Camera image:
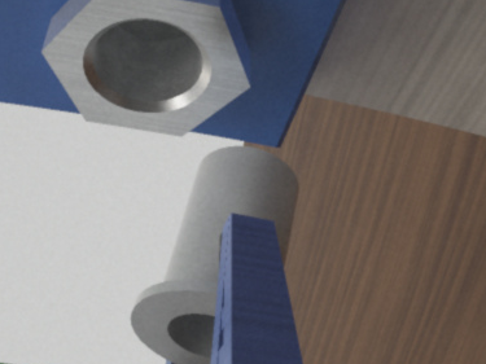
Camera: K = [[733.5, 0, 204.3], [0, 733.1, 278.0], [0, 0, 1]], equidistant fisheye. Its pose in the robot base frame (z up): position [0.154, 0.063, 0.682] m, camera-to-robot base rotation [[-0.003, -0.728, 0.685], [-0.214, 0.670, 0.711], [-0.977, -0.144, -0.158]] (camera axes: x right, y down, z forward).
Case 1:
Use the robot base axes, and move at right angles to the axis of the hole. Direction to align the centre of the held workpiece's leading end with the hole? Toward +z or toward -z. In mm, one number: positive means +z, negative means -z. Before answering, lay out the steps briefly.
Move to the right ≈ -21.0 mm, along [-0.03, -0.15, -0.99]
Move away from the viewer ≈ -4.7 mm, along [0.21, 0.97, -0.15]
z: -21.0 × -0.99 + -4.7 × -0.15 = 21.5 mm
So: +21.5
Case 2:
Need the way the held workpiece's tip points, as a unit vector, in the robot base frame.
[0.96, -0.19, -0.18]
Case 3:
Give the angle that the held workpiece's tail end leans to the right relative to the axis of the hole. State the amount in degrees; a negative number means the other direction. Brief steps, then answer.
Tip at (247, 183)
30 mm back along its center line: (213, 318)
If it were straight, that would be at (245, 326)
The difference has a component of 32.5 px to the left
At about 6.13 px/mm, that's 32.5 / 6.13 = 5.3 mm
Its tail end leans asin(5.3 / 30) = 10° that way, so its tip points to the right
So: -10
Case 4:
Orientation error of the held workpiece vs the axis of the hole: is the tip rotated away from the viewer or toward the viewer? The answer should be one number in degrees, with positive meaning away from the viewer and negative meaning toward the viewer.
+2
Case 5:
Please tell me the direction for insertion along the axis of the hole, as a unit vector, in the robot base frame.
[0.98, -0.21, 0.00]
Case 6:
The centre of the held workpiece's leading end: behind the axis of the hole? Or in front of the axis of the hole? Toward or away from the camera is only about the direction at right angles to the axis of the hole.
Behind
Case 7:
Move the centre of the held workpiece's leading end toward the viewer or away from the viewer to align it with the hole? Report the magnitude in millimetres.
4.7 mm toward
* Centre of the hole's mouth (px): (146, 68)
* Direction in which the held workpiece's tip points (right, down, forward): [0.21, -0.81, 0.55]
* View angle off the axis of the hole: 43°
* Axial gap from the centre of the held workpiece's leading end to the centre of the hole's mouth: 24.4 mm
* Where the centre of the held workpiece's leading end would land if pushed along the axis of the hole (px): (248, 91)
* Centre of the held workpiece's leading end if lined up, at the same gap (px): (134, 159)
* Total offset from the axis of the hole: 21.5 mm
